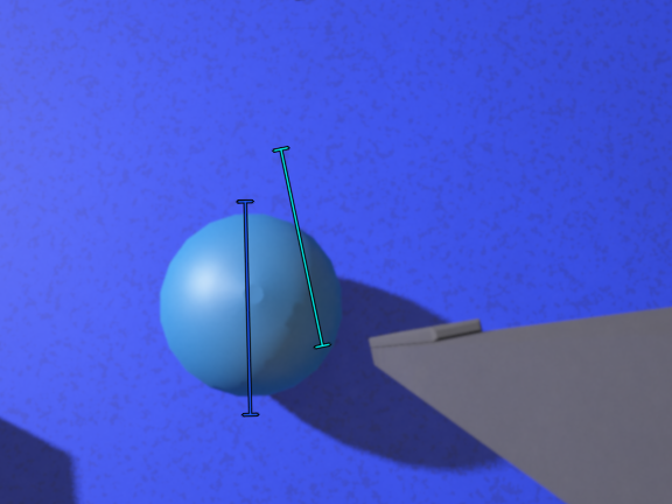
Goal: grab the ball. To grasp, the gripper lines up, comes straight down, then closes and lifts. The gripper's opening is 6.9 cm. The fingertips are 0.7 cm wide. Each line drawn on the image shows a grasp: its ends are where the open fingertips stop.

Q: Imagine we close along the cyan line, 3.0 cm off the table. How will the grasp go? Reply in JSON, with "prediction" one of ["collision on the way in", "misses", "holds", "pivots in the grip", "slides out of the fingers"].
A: {"prediction": "collision on the way in"}
